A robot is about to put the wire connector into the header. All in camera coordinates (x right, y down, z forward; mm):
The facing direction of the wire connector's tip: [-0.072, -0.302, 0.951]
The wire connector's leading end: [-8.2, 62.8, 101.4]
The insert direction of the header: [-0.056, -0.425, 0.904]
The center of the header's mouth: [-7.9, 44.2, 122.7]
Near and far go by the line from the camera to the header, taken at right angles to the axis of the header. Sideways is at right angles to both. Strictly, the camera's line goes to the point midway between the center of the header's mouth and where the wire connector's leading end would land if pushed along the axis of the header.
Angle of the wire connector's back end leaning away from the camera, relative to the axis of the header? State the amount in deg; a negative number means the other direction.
-8

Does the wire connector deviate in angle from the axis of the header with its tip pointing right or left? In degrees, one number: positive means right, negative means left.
-1

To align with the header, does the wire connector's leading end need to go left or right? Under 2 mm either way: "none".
none

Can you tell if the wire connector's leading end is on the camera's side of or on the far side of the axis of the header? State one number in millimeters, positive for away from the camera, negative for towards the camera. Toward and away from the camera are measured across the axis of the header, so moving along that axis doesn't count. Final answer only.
7.8
